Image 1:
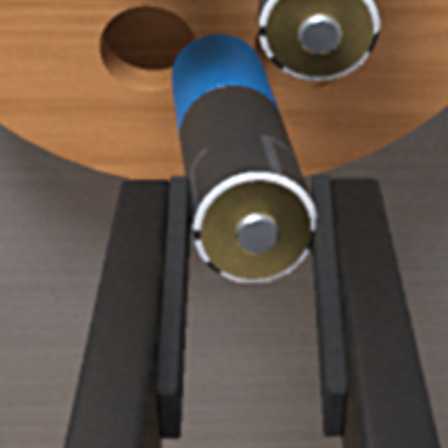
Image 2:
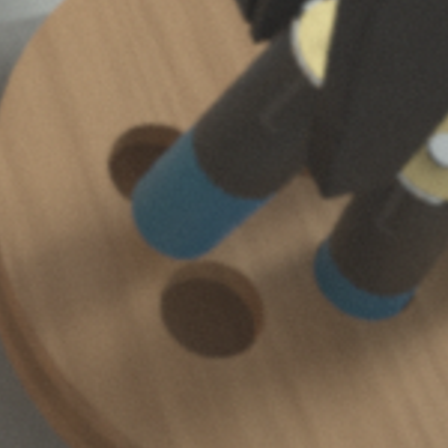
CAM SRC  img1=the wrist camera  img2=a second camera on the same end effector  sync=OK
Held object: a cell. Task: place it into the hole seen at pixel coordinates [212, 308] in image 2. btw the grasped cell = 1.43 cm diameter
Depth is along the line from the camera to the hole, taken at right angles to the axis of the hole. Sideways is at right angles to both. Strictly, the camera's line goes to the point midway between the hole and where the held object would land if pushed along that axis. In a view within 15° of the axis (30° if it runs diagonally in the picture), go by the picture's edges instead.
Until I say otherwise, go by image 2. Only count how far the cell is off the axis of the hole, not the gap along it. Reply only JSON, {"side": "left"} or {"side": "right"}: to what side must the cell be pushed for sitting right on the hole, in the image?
{"side": "right"}

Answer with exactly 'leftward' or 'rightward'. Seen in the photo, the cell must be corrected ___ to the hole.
rightward

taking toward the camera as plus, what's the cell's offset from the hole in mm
-8.7 mm

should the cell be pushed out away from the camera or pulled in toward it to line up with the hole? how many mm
pulled in toward the camera, 8.7 mm
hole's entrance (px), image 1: (303, 49)
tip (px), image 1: (217, 78)
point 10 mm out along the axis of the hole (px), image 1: (305, 84)
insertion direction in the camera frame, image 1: [-0.03, -0.64, 0.77]
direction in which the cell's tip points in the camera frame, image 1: [-0.14, -0.46, 0.87]
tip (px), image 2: (176, 214)
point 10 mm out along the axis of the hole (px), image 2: (226, 279)
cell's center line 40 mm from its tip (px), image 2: (308, 87)
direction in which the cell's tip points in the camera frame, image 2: [-0.27, 0.44, 0.86]
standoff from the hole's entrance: 5.4 mm
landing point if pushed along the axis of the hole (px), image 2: (169, 231)
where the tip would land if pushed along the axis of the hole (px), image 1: (218, 59)
